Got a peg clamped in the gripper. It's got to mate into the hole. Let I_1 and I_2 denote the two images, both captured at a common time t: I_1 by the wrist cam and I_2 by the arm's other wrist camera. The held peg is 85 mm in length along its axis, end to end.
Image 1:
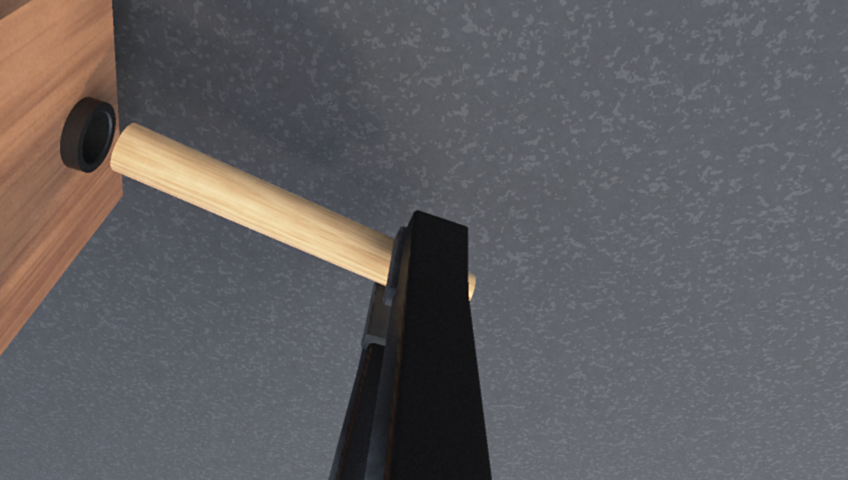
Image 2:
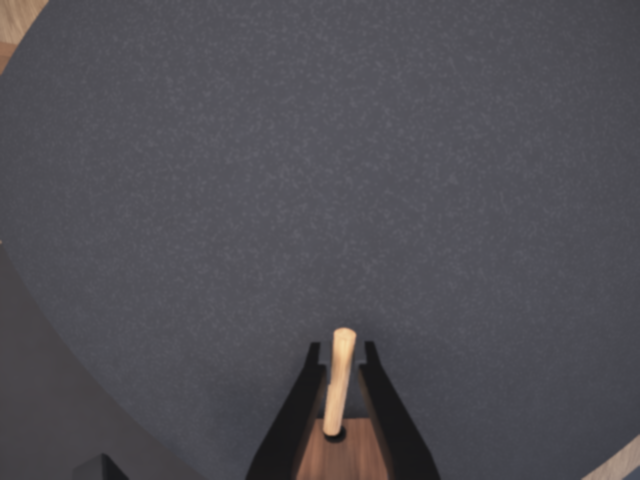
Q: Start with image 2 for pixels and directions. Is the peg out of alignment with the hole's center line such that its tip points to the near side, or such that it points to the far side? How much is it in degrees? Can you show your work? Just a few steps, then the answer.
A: If it were straight, the peg would be seen about 39° from end-on
It's seen about 37° from end-on
Its tail end leans 39 - 37 = 2° to the near side, so its tip points to the far side
Answer: far side, 2°
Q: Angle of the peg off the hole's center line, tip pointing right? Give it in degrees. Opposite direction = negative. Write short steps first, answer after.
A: Tip at [331, 428]
50 mm back along its center line: [338, 380]
If it were straight, that would be at [329, 378]
The difference has a component of 9.0 px right
At about 1.66 px/mm, that's 9.0 / 1.66 = 5.4 mm
Its tail end leans asin(5.4 / 50) = 6° that way, so its tip points left
Answer: -6
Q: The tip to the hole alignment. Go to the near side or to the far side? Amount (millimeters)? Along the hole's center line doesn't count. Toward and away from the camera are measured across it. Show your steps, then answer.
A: Image 2: tip at [331, 428], hole at [335, 432]
Image 1: tip at [124, 146], hole at [97, 138]
Let g be the gap along the axis, d the offset away from image 2's camera, and s the offset to the right in image 2
s ≈ -2.6 mm
In image 2 it looks 2.5 mm out along the axis: 0.62 g + 0.78 d + 0.01 s = 2.5
In image 1 it looks 5.3 mm out along the axis: 0.93 g + 0.26 d + 0.27 s = 5.3
Solving: g = 7.1 mm, d = -2.4 mm
Answer: far side, 2.4 mm
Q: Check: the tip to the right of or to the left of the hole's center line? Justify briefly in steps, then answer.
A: Tip at [331, 428], hole at [335, 432]
Gap along the axis ≈ 7.1 mm
Pushed straight in, it lands at [331, 434]
Its miss has a component of 3.6 px left
Scale that way ≈ 1.4 px/mm
Offset = 3.6 / 1.4 = 2.6 mm
Answer: left
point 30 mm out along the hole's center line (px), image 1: [231, 181]
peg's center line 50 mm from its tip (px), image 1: [335, 238]
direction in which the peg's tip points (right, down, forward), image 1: [-0.89, -0.40, -0.22]
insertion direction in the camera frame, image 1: [-0.94, -0.30, -0.18]
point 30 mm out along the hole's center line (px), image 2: [334, 405]
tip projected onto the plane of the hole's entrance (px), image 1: [90, 135]
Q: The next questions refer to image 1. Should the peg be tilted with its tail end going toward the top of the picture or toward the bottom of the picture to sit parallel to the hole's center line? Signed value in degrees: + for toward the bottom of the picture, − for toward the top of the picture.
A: -6
